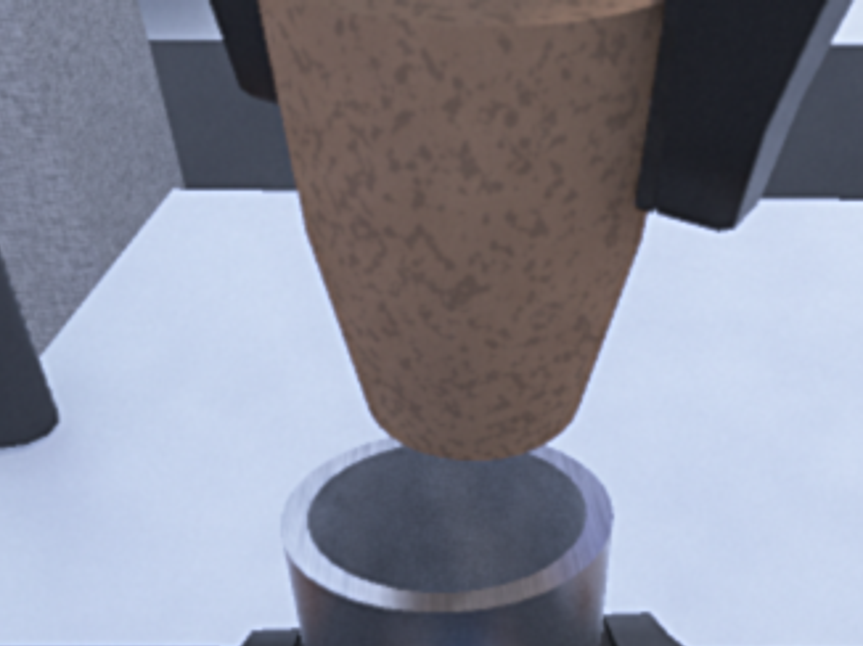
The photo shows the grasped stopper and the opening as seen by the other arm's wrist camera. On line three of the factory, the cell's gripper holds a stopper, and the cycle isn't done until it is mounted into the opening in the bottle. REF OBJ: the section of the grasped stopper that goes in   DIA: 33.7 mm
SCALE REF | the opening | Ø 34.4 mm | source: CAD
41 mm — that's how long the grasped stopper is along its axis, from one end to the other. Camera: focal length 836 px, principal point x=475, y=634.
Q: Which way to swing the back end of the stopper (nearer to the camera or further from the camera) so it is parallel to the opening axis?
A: Further
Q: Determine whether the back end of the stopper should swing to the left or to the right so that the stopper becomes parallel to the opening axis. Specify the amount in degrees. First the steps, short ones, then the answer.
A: Leading end at x=473, y=390
30 mm back along its center line: x=475, y=110
If it were straight, that would be at x=467, y=93
The difference has a component of 6.6 px to the right
At about 10.72 px/mm, that's 6.6 / 10.72 = 0.6 mm
Its back end leans asin(0.6 / 30) = 1° that way, so its leading end points to the left
Answer: Left, 1°
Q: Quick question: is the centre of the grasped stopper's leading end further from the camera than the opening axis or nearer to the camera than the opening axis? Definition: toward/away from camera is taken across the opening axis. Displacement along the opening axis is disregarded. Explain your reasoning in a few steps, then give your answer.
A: Leading end at x=473, y=390, opening at x=447, y=507
Gap along the axis ≈ 12.4 mm
Pushed straight in, it lands at x=475, y=482
Its miss has a component of 24.3 px further from the camera
Scale that way ≈ 4.18 px/mm
Offset = 24.3 / 4.18 = 5.8 mm
Answer: Further
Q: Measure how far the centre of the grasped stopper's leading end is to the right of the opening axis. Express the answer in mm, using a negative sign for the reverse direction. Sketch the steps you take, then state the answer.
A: Leading end at x=473, y=390, opening at x=447, y=507
Gap along the axis ≈ 12.4 mm
Pushed straight in, it lands at x=475, y=482
Its miss has a component of 28.9 px to the right
Scale that way ≈ 7.93 px/mm
Offset = 28.9 / 7.93 = 3.6 mm
Answer: 3.6
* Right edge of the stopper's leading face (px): x=579, y=389
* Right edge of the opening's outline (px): x=585, y=503
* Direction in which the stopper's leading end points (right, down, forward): [-0.01, 0.62, 0.78]
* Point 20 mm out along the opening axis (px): x=439, y=348
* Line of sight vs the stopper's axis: 55°
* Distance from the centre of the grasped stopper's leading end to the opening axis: 6.9 mm
